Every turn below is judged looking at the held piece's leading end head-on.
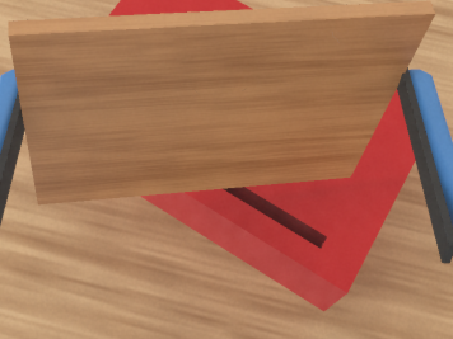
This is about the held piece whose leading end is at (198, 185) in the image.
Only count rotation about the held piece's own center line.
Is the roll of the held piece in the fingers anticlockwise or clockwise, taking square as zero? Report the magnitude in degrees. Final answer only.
Clockwise, 8 degrees

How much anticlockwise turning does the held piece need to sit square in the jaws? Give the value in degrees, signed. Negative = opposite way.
8
